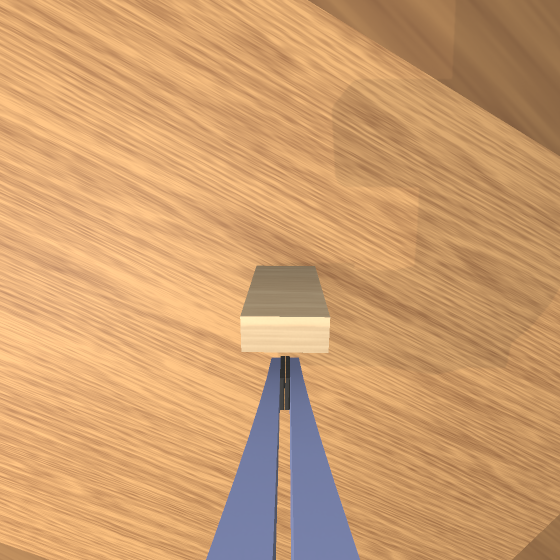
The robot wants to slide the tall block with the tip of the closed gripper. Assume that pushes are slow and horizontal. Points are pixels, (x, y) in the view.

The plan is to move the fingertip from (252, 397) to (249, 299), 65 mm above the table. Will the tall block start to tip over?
Yes.
